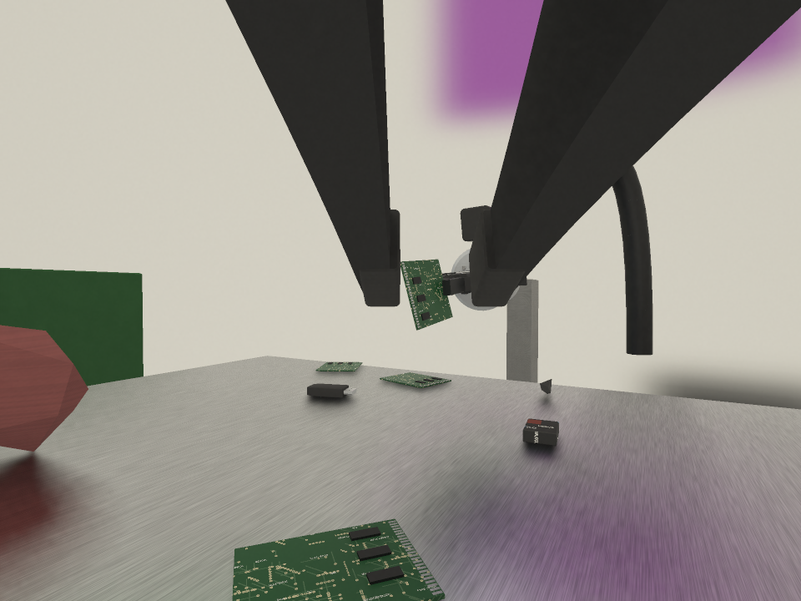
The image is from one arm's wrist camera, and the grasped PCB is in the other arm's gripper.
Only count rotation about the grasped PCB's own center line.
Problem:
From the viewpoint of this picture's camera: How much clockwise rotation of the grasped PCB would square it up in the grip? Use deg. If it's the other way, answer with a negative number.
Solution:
10

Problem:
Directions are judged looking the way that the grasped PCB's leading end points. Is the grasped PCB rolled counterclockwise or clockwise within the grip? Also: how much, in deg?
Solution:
Clockwise, 10°

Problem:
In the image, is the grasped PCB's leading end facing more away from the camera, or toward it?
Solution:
Toward

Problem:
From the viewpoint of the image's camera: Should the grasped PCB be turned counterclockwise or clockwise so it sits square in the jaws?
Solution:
Clockwise
